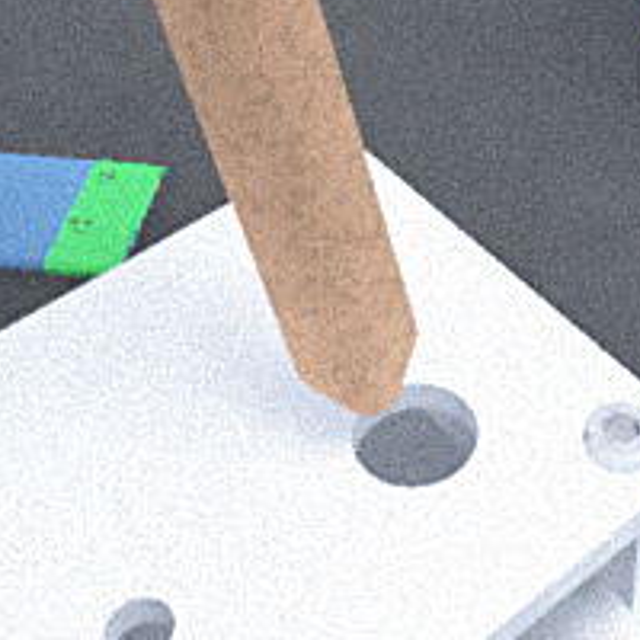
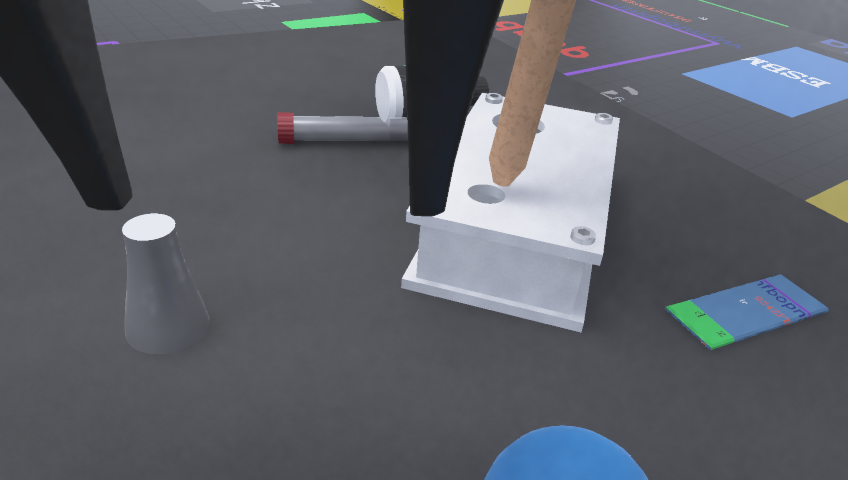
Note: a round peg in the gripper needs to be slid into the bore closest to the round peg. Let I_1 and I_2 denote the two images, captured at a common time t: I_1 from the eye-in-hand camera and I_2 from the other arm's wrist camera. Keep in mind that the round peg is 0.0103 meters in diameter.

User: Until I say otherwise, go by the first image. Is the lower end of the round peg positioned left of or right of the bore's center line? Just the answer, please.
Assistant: left

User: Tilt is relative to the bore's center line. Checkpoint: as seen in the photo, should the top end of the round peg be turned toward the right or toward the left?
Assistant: right

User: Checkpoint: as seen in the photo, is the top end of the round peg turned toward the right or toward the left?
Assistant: left

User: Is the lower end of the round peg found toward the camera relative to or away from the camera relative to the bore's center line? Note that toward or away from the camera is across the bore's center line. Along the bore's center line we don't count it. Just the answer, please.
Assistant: away

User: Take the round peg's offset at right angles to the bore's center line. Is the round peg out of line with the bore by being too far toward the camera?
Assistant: No
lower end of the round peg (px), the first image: [372, 392]
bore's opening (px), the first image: [415, 433]
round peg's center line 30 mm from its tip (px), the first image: [280, 124]
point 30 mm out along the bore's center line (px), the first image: [397, 164]
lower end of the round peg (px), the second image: [501, 182]
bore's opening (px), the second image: [486, 193]
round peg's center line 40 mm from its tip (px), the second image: [543, 35]
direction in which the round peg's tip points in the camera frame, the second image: [-0.21, 0.86, 0.46]
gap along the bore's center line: 3.4 mm
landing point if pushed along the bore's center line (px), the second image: [499, 193]
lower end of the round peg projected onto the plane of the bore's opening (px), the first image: [375, 419]

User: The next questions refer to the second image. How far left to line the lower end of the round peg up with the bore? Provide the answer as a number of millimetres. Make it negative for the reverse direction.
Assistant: 3.6

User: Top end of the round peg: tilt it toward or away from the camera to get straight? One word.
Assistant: toward

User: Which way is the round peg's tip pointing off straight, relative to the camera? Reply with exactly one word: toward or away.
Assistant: toward
